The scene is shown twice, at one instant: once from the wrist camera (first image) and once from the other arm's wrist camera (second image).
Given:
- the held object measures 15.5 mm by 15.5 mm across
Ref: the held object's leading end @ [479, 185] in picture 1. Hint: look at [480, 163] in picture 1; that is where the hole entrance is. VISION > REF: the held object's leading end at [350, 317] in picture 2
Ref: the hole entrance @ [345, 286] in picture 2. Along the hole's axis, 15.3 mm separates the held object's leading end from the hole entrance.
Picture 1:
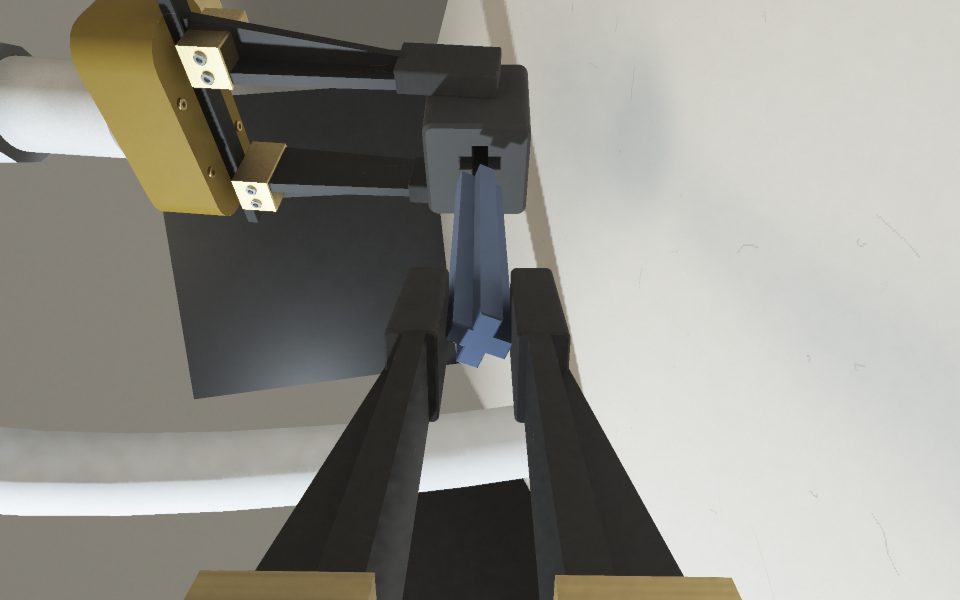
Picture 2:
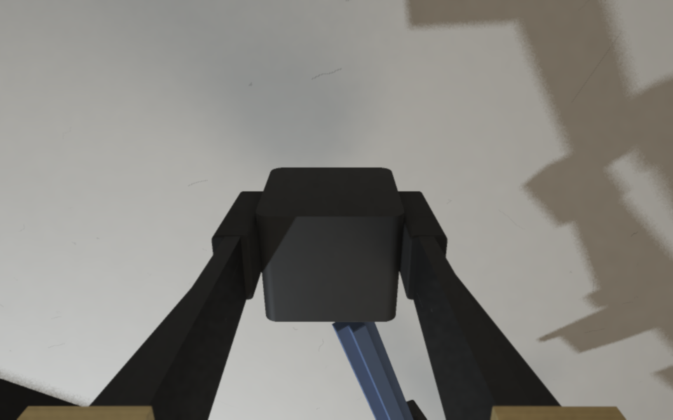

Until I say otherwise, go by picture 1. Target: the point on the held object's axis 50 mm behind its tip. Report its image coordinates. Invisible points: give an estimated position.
[479, 248]
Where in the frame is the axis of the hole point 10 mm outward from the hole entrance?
[479, 180]
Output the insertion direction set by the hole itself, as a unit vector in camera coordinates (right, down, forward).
[0.02, -0.78, 0.62]
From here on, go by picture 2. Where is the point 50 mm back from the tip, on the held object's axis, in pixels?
[385, 398]
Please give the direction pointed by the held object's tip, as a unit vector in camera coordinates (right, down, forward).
[-0.32, -0.84, -0.44]
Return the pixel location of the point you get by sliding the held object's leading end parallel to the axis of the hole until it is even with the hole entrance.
[351, 286]
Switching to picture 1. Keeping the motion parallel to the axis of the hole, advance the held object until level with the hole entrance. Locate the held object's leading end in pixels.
[479, 158]
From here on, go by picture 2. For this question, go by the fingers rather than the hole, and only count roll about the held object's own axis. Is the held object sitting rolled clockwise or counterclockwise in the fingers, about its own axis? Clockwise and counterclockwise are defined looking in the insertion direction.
clockwise
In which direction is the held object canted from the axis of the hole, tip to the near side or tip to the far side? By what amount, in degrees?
near side, 2°
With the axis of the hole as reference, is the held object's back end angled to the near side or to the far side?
far side
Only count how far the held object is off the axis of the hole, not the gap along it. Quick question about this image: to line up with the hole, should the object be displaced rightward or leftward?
It should be displaced leftward.
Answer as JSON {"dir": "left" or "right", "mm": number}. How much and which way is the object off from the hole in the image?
{"dir": "right", "mm": 2.3}
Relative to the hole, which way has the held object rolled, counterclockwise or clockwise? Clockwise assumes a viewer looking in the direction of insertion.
clockwise
